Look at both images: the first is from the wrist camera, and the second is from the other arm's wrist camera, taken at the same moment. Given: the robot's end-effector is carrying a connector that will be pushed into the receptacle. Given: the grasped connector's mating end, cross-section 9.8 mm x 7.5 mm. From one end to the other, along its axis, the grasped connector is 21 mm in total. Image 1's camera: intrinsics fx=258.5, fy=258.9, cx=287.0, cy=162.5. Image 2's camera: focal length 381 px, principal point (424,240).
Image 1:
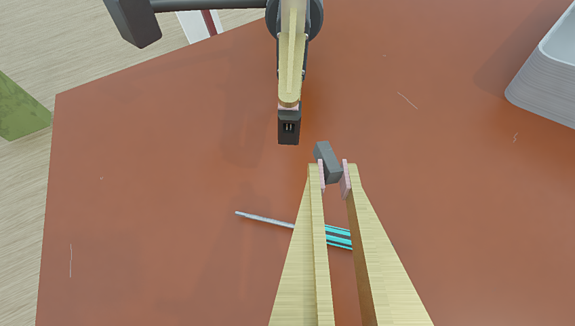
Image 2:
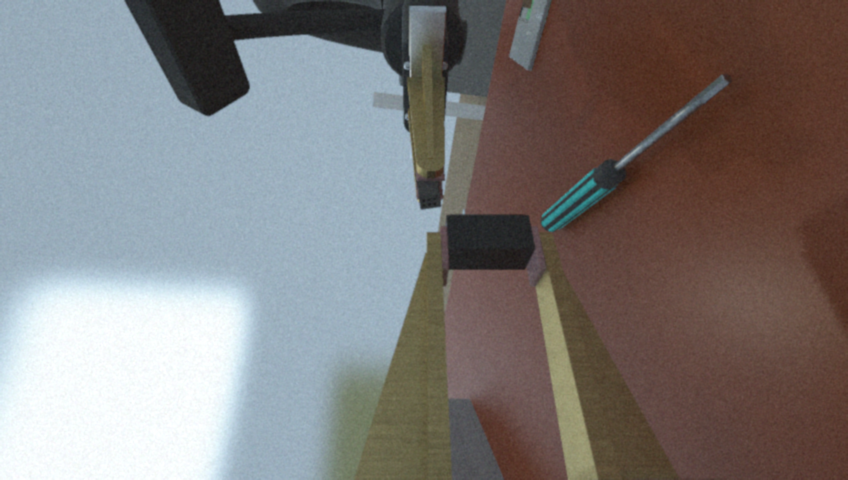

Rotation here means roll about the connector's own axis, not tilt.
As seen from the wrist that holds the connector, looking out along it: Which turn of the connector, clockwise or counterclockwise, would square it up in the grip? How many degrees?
Counterclockwise, 8°
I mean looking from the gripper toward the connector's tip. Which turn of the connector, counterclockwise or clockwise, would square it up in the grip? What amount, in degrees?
Counterclockwise, 8°
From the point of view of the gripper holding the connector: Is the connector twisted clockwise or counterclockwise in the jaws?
Clockwise
